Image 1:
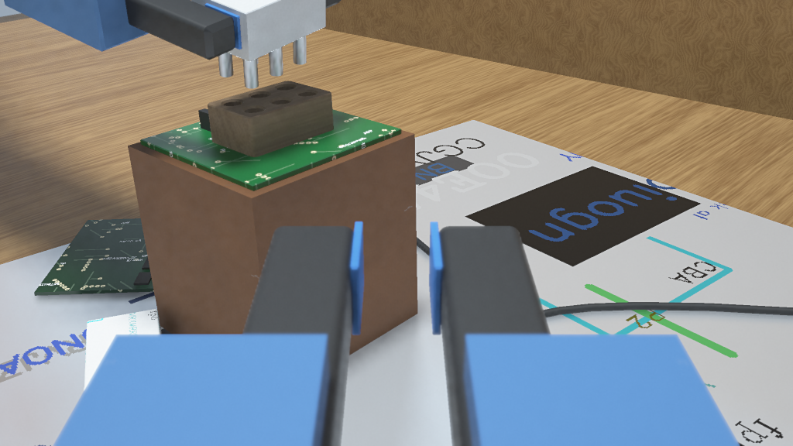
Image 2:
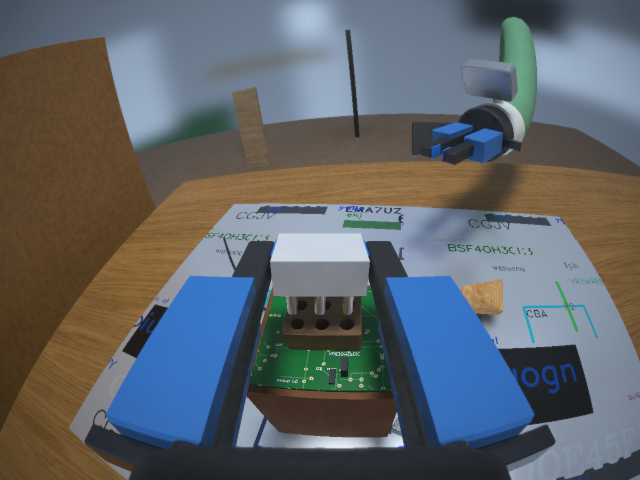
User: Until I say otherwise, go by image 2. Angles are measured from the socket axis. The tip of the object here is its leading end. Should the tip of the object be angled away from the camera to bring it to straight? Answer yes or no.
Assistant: yes
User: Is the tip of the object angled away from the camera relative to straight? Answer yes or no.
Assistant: no
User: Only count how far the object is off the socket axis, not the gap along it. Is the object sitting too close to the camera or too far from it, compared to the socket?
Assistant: Too close
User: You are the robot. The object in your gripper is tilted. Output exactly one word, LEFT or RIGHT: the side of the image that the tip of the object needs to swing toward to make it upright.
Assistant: RIGHT
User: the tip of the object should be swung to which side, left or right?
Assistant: right
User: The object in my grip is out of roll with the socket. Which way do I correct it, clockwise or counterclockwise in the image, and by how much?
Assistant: Clockwise, by 6°.
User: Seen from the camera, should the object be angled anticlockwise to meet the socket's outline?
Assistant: No
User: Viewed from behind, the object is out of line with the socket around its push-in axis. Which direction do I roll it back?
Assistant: Clockwise
